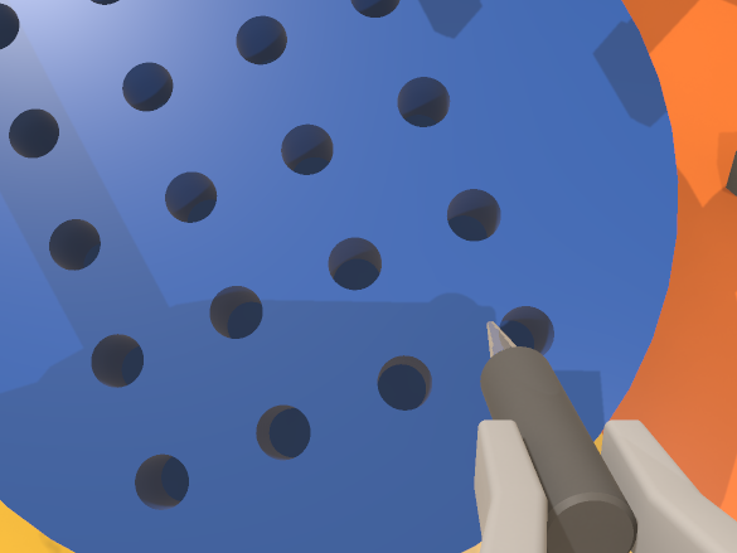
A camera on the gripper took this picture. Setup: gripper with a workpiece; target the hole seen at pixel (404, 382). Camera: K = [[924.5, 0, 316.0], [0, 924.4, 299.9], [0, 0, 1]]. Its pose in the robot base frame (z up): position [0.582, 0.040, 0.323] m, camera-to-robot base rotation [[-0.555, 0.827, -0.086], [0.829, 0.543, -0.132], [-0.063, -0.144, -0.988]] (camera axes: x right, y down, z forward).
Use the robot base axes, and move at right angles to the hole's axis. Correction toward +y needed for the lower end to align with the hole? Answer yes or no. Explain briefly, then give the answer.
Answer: Move to the right ≈ -22.7 mm, along [-0.56, 0.83, 0.00]
Move toward the bottom of the picture ≈ 14.7 mm, along [0.83, 0.56, 0.00]
y: -22.7 × 0.83 + 14.7 × 0.56 = -10.6 mm
So: no

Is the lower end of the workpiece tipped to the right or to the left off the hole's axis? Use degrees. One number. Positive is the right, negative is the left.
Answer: -3

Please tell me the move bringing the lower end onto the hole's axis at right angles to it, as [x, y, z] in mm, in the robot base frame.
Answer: [24.9, -10.7, 0.0]

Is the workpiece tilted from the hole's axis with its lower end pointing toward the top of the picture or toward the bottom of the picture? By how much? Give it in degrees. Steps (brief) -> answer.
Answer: Lower end at [490, 324]
50 mm back along its center line: [531, 411]
If it were straight, that would be at [519, 297]
The difference has a component of 112.0 px toward the bottom of the picture
At about 4.61 px/mm, that's 112.0 / 4.61 = 24.3 mm
Its top leans asin(24.3 / 50) = 29° that way, so its lower end points toward the top of the picture
So: up, 29°

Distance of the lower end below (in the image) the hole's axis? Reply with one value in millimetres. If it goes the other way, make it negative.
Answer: -14.7

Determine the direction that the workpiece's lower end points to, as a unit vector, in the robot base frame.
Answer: [-0.37, -0.32, -0.87]

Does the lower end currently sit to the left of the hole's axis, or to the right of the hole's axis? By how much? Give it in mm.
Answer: right, 22.7 mm

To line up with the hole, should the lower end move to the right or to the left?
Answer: left
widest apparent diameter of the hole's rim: 55 px
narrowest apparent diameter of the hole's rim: 54 px
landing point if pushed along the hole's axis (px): [484, 330]
